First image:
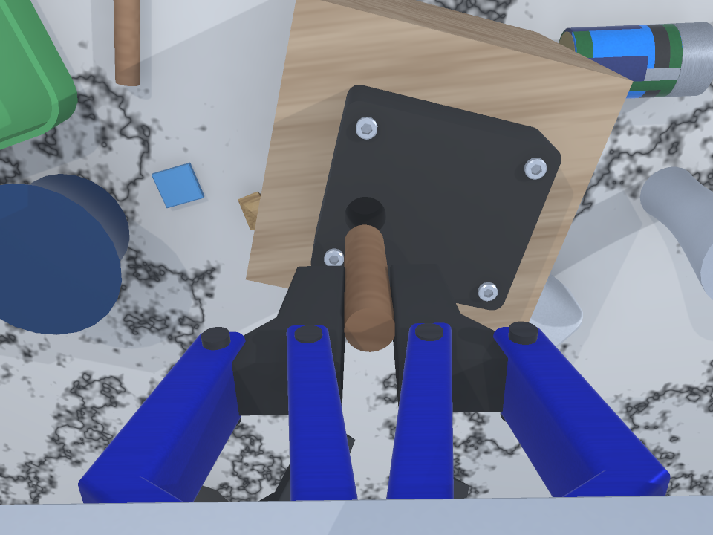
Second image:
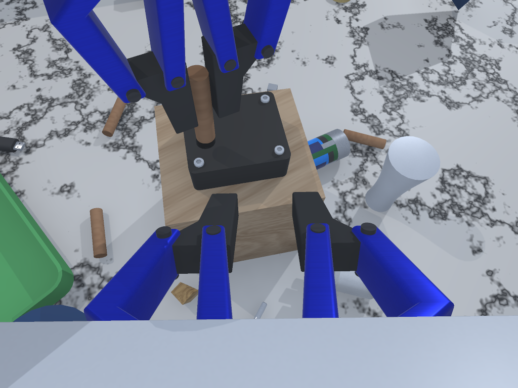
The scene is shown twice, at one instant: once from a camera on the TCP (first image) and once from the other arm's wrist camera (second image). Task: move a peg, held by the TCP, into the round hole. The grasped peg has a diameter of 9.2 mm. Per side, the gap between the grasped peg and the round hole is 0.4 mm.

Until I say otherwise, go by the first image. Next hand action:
Shift the peg 3.2 mm toward the viewer. Then slide it straight in.
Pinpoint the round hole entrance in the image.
(365, 216)
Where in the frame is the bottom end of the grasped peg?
(364, 243)
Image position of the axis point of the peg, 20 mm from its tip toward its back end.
(366, 282)
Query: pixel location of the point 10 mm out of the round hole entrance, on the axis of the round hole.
(365, 233)
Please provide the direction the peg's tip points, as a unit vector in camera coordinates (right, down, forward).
[-0.02, -0.44, 0.90]
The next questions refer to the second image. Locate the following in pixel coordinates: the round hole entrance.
(205, 140)
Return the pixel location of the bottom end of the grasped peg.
(205, 135)
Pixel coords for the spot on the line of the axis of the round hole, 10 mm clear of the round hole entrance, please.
(203, 128)
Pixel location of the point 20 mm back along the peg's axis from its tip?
(201, 107)
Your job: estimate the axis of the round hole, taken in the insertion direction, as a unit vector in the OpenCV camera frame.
[-0.04, 0.44, 0.90]
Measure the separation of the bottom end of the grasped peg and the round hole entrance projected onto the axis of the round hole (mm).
8.4 mm
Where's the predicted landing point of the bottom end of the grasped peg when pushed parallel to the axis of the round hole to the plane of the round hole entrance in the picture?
(207, 145)
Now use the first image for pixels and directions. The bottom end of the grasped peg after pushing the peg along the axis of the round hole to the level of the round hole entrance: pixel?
(364, 228)
